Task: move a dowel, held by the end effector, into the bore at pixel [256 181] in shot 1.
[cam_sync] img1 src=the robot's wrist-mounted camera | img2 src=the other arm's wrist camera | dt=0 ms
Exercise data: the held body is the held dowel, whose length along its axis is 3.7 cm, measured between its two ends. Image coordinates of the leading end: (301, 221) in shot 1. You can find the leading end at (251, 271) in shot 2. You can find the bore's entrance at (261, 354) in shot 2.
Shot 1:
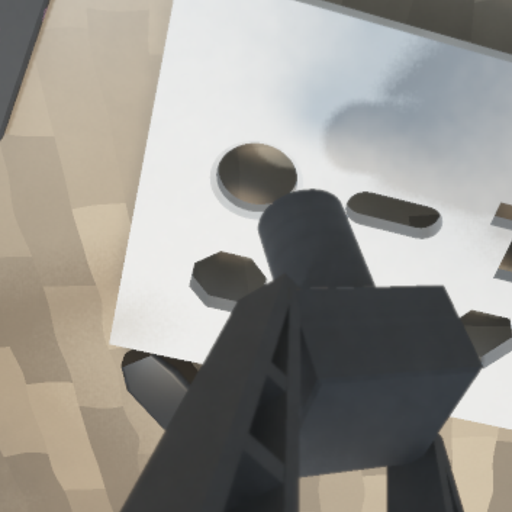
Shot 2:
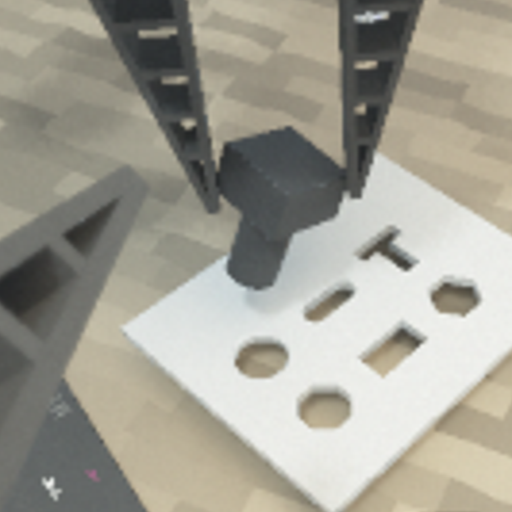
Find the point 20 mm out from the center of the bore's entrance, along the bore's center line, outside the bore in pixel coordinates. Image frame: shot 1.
(245, 246)
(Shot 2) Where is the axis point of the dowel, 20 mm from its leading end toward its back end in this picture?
(271, 213)
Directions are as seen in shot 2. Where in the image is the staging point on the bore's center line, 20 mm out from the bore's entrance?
(254, 308)
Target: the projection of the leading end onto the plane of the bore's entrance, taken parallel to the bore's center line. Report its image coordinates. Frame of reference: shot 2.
(259, 322)
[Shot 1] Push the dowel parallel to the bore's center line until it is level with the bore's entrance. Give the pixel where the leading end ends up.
(307, 151)
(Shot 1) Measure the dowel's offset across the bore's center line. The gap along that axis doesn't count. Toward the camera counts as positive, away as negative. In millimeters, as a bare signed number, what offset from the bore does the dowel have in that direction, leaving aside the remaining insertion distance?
8
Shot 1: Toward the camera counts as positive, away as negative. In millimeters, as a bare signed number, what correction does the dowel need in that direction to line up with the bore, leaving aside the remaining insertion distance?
-8
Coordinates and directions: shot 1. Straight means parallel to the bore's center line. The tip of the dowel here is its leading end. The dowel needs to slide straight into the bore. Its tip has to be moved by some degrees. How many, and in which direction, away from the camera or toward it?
10 degrees, away from the camera.
